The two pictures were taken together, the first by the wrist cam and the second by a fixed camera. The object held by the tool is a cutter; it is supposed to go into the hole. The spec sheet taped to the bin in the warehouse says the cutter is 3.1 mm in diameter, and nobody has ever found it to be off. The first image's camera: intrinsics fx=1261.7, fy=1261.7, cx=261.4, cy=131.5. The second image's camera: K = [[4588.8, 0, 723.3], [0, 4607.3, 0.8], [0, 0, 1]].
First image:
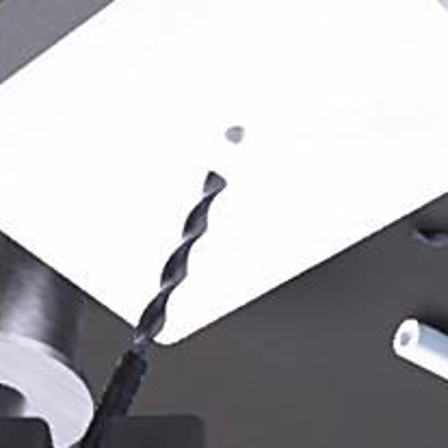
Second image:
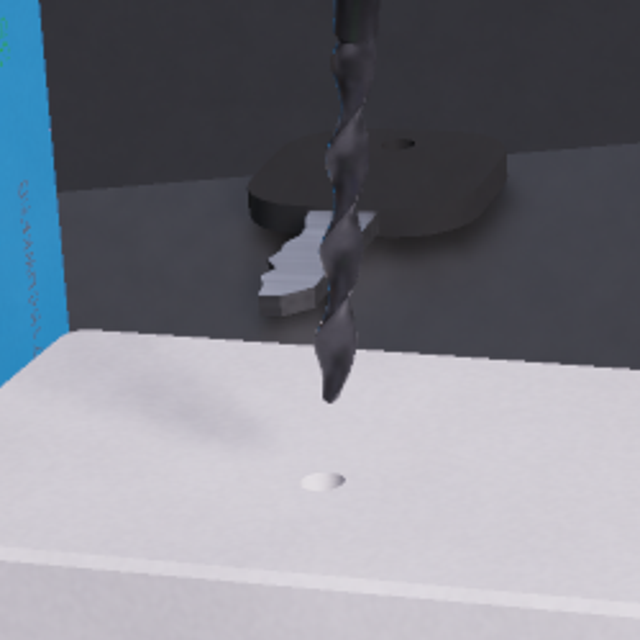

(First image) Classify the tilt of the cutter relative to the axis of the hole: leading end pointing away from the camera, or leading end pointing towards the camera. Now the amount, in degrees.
1° towards

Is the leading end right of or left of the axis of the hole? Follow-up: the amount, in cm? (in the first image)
0.20 cm left

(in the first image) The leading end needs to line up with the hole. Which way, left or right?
right

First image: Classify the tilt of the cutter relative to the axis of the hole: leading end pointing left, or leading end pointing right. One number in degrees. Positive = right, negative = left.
+15

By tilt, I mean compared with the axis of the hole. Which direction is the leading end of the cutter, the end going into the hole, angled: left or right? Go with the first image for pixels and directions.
right
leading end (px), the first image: (218, 177)
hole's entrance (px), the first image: (236, 134)
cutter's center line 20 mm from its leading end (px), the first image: (165, 293)
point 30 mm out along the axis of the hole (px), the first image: (227, 313)
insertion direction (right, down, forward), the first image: [0.02, -0.66, 0.75]
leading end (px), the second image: (331, 391)
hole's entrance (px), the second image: (322, 481)
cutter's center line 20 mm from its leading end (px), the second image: (347, 156)
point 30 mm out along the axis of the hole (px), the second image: (293, 91)
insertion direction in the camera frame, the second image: [0.04, 0.96, 0.29]
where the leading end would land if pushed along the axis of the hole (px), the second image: (339, 488)
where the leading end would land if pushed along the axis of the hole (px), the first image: (221, 136)
